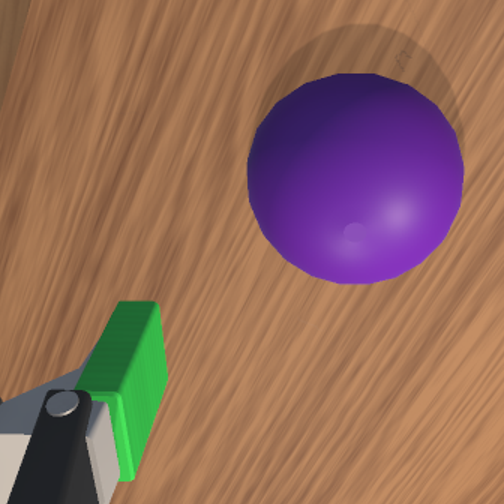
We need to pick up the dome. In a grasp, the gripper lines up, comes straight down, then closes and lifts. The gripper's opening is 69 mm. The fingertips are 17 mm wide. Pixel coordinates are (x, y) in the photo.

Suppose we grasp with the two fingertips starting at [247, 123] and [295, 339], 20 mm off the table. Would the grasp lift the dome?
No.
